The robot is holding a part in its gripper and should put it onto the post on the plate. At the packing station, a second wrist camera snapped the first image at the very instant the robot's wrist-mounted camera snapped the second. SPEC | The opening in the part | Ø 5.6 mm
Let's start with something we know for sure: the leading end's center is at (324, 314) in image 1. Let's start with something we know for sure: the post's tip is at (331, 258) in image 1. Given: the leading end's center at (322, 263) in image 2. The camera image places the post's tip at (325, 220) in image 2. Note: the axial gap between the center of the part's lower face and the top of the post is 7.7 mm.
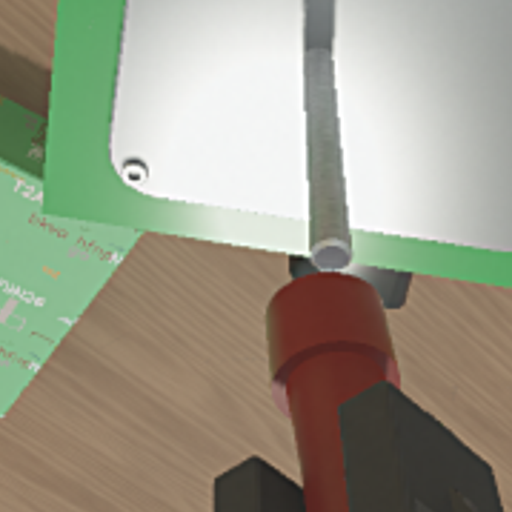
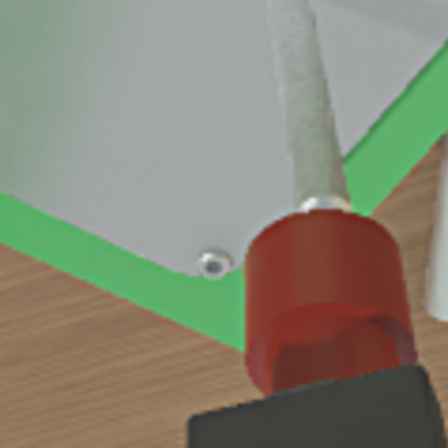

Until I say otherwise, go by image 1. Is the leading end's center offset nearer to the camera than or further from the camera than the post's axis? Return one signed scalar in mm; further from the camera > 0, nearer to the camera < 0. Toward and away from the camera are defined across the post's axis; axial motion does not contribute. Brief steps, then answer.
Image 1: leading end at (324, 314), post at (331, 258)
Image 2: leading end at (322, 263), post at (325, 220)
Let g be the gap along the axis, d the offset away from image 1's camera, and s the offset to the right in image 1
s ≈ -1.3 mm
In image 1 it looks 6.4 mm out along the axis: 0.66 g + 0.75 d + 0.01 s = 6.4
In image 2 it looks 3.6 mm out along the axis: 0.66 g - 0.35 d + 0.67 s = 3.6
Solving: g = 7.7 mm, d = 1.8 mm
=> 1.8
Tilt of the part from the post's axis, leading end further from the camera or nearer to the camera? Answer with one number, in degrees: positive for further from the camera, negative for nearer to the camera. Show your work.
If it were straight, the part would be seen about 45° from end-on
It's seen about 46° from end-on
Its back end leans 46 - 45 = 1° further from the camera, so its leading end points nearer to the camera
=> -1
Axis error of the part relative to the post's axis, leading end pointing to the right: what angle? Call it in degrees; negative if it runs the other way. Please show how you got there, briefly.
Leading end at (324, 314)
10 mm back along its center line: (335, 381)
If it were straight, that would be at (328, 380)
The difference has a component of 7.1 px to the right
At about 9.23 px/mm, that's 7.1 / 9.23 = 0.8 mm
Its back end leans asin(0.8 / 10) = 5° that way, so its leading end points to the left
=> -5
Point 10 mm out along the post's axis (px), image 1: (335, 317)
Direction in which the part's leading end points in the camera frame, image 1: [-0.04, -0.54, 0.84]
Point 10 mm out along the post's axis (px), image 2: (338, 295)
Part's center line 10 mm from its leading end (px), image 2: (330, 352)
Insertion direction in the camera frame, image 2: [-0.02, -0.50, 0.86]
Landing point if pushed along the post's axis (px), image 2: (313, 206)
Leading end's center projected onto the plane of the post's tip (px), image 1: (321, 269)
